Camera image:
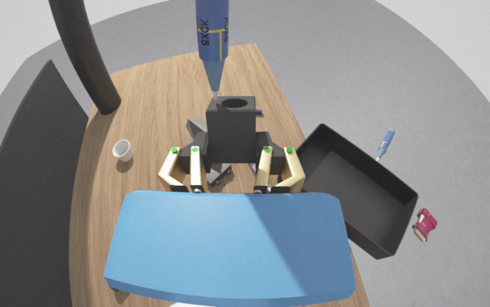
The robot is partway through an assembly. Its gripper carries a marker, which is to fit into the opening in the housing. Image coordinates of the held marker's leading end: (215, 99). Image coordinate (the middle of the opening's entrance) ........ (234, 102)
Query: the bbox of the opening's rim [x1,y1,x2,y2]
[221, 98, 247, 107]
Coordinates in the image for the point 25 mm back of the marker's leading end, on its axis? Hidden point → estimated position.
(214, 69)
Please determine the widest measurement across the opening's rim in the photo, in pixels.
26
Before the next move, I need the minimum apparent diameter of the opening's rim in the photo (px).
9
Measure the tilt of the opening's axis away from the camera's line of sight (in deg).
69
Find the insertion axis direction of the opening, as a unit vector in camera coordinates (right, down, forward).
[0.00, 0.84, 0.55]
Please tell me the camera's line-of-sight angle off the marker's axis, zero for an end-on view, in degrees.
51
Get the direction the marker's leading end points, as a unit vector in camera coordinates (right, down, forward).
[-0.06, 0.62, 0.78]
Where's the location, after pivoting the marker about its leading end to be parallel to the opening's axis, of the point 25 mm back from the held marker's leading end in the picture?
(213, 64)
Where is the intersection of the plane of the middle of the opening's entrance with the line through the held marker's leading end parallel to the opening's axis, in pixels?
(216, 103)
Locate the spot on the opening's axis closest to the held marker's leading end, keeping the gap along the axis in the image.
(234, 99)
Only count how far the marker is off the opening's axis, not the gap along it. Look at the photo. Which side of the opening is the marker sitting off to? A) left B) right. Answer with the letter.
A
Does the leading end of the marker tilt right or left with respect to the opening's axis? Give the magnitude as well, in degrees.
1 degree left
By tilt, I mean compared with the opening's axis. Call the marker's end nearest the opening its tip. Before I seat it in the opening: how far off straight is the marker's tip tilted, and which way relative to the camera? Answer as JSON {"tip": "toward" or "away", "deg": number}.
{"tip": "away", "deg": 19}
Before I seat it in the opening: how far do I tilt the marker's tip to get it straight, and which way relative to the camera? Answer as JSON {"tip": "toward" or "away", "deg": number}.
{"tip": "toward", "deg": 19}
